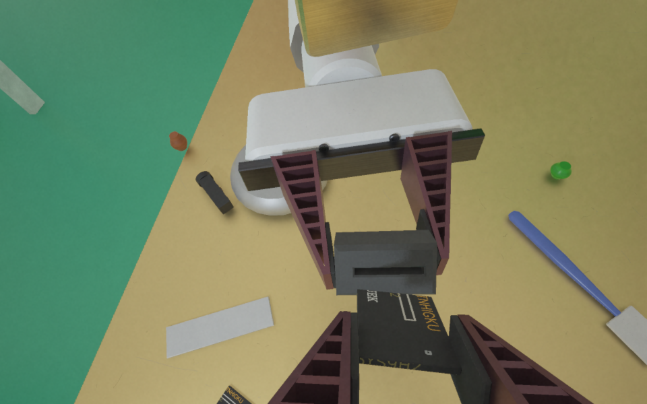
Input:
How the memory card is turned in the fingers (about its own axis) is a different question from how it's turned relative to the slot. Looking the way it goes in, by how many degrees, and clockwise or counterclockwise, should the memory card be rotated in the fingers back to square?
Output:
It should be rotated 5° counterclockwise back to square.

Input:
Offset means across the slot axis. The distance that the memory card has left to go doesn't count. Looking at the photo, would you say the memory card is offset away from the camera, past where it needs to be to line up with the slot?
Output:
Yes

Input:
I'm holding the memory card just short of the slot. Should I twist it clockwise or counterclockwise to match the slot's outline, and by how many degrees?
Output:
Counterclockwise, 7 degrees.

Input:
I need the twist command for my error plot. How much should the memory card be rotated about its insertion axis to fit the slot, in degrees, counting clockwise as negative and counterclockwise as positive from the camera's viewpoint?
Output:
7°

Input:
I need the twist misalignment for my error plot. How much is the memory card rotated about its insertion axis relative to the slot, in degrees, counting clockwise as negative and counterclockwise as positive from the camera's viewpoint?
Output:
-7°
